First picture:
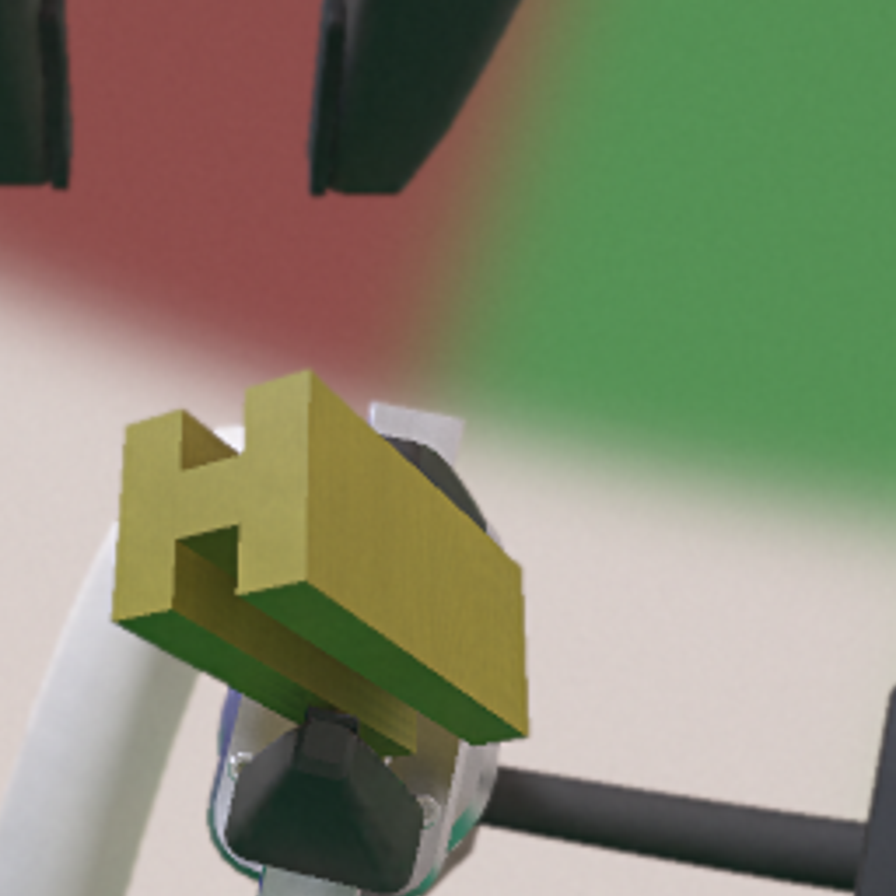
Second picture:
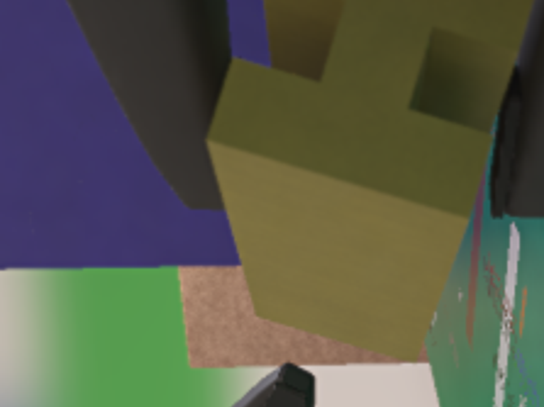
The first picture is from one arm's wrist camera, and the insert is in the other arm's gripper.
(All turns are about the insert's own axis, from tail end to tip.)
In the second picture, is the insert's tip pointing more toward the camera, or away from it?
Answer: Away
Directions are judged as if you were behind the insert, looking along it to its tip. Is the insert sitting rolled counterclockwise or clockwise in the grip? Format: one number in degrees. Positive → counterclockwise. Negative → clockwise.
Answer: -15
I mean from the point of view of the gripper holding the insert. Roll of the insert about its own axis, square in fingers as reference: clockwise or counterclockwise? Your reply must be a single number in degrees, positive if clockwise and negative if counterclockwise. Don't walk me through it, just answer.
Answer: 15
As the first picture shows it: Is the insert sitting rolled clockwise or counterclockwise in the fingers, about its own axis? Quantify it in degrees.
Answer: Counterclockwise, 15°
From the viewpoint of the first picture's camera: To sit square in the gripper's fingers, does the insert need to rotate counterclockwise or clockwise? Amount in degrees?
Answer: Clockwise, 15°
